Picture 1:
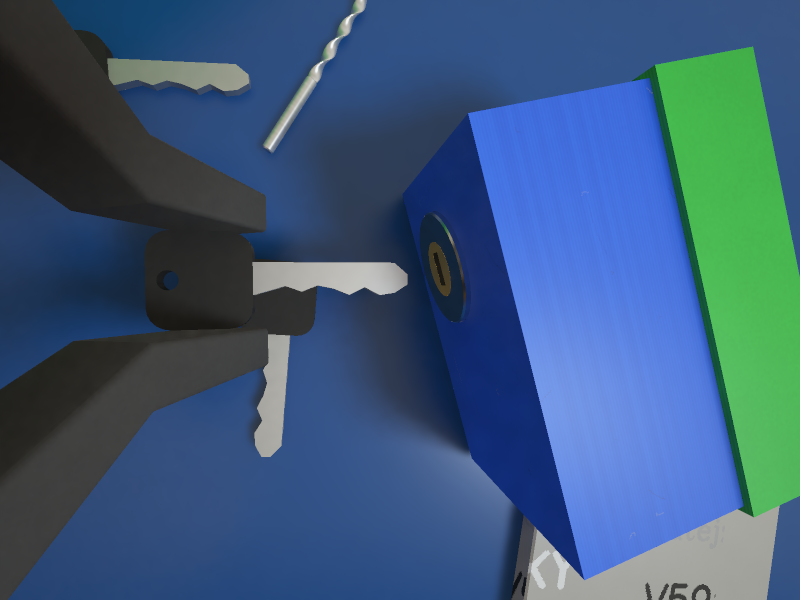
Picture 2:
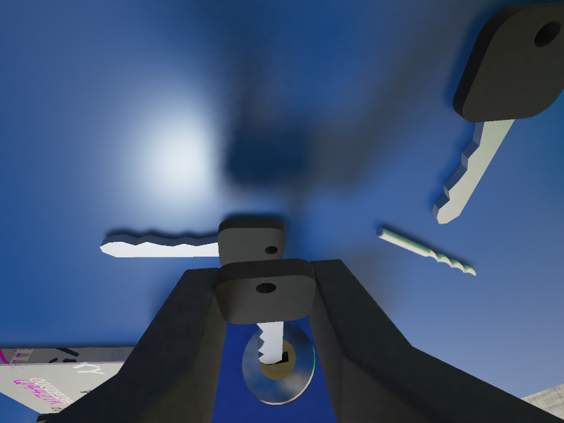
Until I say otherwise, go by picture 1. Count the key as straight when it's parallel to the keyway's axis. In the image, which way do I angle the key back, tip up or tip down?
Tip up
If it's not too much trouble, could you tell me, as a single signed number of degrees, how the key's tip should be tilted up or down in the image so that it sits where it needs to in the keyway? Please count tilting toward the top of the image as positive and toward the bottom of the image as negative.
+15°
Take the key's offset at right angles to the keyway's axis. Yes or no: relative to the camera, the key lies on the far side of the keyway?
No
